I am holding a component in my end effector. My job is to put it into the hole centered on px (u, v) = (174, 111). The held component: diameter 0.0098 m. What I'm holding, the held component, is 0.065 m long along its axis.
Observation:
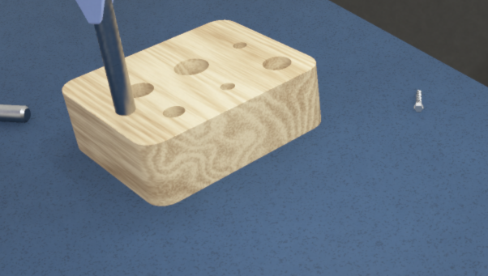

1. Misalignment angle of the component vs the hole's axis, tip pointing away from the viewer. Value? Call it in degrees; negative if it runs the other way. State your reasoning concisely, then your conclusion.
Tip at [126, 112]
50 mm back along its center line: [103, 16]
If it were straight, that would be at [101, 15]
The difference has a component of 1.9 px toward the viewer
At about 0.89 px/mm, that's 1.9 / 0.89 = 2.1 mm
Its top leans asin(2.1 / 50) = 2° that way, so its tip points away from the viewer
=> 2

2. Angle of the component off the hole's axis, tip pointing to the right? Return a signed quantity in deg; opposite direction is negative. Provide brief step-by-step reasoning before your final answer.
Tip at [126, 112]
50 mm back along its center line: [103, 16]
If it were straight, that would be at [101, 15]
The difference has a component of 1.5 px to the right
At about 2.34 px/mm, that's 1.5 / 2.34 = 0.6 mm
Its top leans asin(0.6 / 50) = 1° that way, so its tip points to the left
=> -1

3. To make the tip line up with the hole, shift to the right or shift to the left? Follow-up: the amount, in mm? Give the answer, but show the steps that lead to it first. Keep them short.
Tip at [126, 112], hole at [174, 111]
Gap along the axis ≈ 6.4 mm
Pushed straight in, it lands at [129, 123]
Its miss has a component of 46.6 px to the left
Scale that way ≈ 2.11 px/mm
Offset = 46.6 / 2.11 = 22.1 mm
=> 22.1 mm right
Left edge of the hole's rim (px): [162, 114]
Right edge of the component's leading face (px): [133, 110]
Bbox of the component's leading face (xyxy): [118, 108, 133, 116]
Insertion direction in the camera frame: [0.07, 0.82, 0.57]
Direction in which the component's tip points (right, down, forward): [0.05, 0.80, 0.60]
